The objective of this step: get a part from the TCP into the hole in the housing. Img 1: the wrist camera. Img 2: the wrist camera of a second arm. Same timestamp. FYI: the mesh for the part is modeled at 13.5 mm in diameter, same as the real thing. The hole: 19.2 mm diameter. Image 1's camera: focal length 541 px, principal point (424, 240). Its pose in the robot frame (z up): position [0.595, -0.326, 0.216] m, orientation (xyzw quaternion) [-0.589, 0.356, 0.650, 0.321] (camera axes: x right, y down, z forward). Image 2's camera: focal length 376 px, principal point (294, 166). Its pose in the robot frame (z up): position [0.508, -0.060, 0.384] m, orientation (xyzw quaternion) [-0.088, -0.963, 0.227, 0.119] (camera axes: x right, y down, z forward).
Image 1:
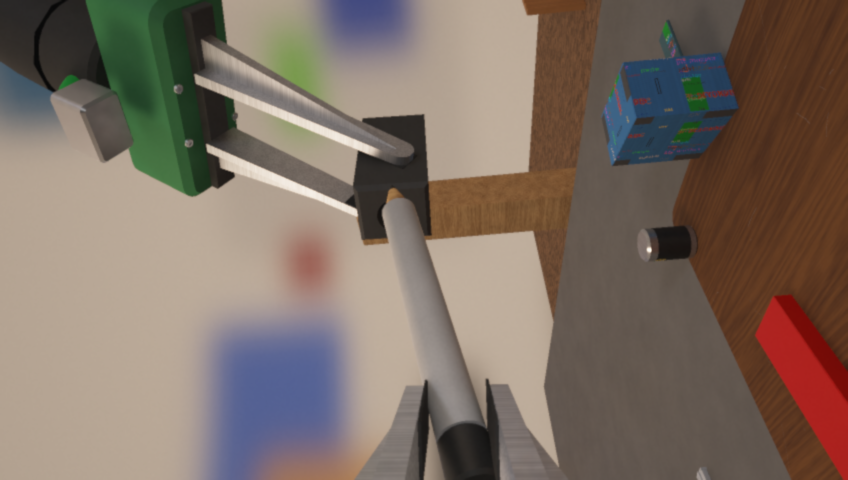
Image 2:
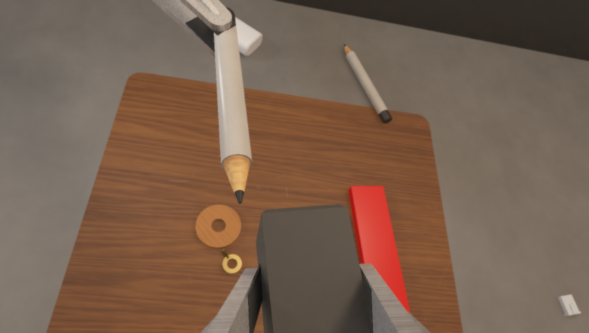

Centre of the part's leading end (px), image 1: (391, 186)
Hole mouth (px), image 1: (397, 216)
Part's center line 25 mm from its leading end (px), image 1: (400, 218)
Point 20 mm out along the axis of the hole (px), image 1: (396, 242)
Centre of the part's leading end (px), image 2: (240, 202)
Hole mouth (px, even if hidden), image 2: (299, 222)
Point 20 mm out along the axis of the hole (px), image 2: (292, 178)
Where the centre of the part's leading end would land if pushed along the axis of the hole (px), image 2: (241, 226)
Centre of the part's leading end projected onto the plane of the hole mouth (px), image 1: (392, 173)

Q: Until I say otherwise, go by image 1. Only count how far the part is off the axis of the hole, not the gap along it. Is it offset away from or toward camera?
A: Toward

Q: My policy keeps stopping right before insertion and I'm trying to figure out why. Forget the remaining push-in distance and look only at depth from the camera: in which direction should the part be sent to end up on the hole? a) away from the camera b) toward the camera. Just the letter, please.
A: a

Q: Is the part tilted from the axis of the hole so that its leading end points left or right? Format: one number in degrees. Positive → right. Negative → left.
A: -10

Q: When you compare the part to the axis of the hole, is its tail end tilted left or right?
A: Right

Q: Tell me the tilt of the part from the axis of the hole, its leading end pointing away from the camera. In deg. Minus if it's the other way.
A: 1

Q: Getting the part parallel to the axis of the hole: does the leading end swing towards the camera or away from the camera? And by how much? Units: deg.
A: 1 degree towards
